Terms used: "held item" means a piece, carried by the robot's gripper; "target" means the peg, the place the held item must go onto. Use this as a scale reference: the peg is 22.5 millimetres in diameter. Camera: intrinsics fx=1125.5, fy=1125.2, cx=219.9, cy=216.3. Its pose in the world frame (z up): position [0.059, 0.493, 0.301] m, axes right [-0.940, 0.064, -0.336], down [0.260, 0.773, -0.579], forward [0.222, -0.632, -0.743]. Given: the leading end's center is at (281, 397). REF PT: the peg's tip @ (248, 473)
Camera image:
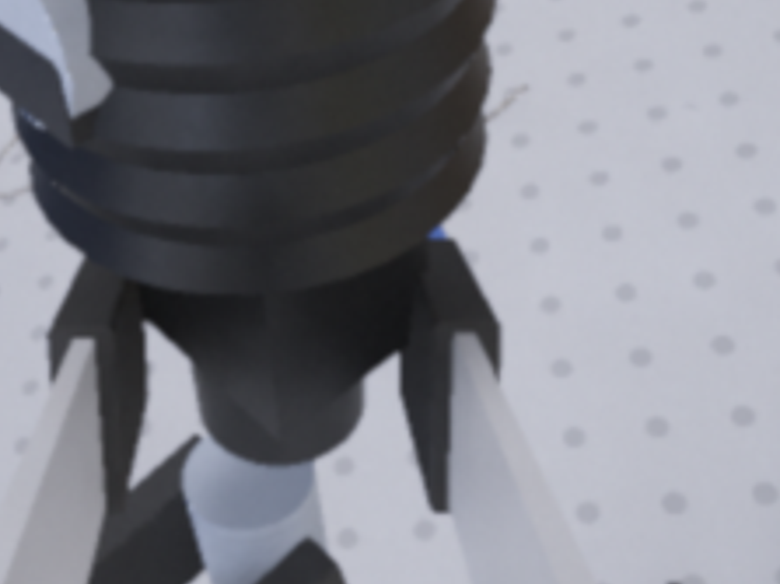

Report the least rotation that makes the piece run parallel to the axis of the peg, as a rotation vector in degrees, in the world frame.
[1, 3, 1]
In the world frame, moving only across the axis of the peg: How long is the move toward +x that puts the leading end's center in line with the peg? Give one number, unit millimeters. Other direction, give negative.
7.6
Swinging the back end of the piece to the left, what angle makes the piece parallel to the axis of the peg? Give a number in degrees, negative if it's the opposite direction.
3
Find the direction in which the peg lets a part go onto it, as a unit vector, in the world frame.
[0.20, 0.19, -0.96]
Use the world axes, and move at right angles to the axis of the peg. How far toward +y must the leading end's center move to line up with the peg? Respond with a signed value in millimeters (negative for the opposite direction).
-0.3
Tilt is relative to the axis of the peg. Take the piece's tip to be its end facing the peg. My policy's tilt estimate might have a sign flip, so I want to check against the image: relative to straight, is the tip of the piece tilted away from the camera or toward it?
The tip is tilted away from the camera.
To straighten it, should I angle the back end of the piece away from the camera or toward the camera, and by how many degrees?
Away from the camera, 2 degrees
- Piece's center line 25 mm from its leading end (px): (270, 286)
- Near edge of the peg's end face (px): (258, 528)
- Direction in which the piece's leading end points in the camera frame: [0.10, 0.74, 0.66]
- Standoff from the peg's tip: 18.3 mm
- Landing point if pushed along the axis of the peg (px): (294, 468)
